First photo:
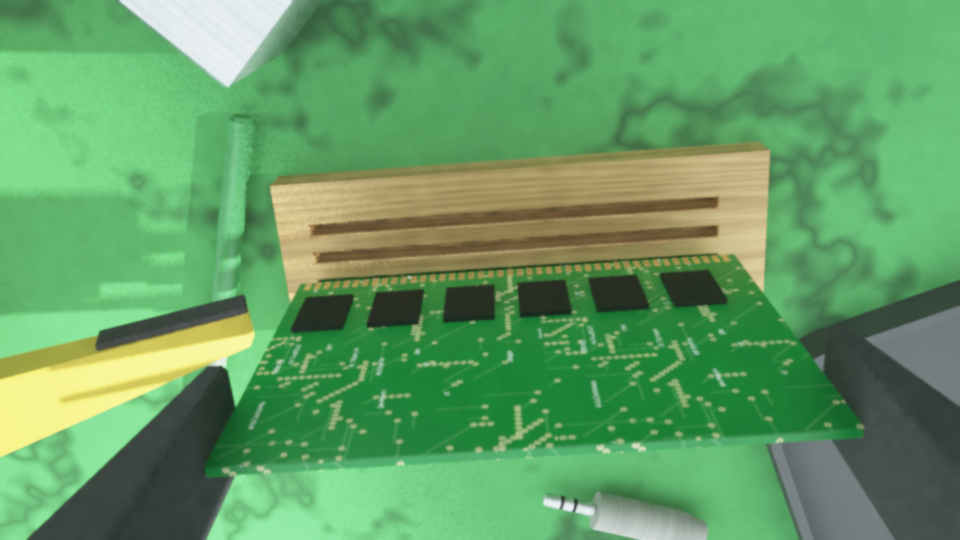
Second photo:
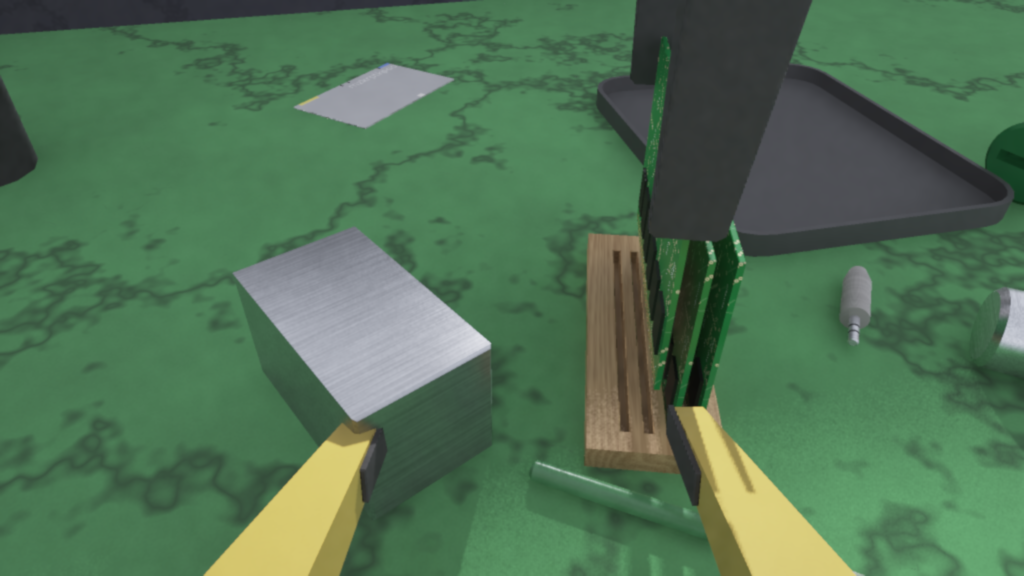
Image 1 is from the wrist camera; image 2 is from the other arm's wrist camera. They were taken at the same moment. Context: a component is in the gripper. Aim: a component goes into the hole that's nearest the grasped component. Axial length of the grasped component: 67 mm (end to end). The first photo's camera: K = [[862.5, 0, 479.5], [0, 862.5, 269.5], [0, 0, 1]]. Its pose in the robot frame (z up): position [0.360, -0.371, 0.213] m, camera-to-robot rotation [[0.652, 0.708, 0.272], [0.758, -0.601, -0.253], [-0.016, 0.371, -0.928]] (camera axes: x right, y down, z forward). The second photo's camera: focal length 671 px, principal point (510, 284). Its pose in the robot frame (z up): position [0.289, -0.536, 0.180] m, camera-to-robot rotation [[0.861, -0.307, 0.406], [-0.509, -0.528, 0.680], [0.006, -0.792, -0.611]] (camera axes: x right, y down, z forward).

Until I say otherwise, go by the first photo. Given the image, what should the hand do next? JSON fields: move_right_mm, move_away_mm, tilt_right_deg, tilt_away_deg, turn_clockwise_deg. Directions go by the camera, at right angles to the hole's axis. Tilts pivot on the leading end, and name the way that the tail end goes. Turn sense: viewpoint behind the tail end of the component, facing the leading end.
{"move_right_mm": 0.0, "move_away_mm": 0.1, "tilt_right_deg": 0, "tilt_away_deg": 0, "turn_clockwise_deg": 0}
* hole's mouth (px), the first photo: (513, 245)
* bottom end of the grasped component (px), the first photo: (515, 272)
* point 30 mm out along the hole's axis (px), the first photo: (517, 298)
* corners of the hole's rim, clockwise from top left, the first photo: (319, 252), (711, 226), (711, 237), (320, 263)
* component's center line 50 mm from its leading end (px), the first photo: (525, 392)
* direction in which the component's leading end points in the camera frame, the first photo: [0.01, -0.37, 0.93]
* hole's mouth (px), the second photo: (640, 327)
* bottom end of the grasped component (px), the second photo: (646, 289)
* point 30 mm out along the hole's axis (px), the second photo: (652, 255)
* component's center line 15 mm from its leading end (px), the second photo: (652, 251)
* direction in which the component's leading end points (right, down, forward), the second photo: [0.00, 0.80, 0.61]
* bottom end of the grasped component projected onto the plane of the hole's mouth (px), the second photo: (639, 327)
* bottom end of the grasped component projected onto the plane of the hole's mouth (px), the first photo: (513, 244)
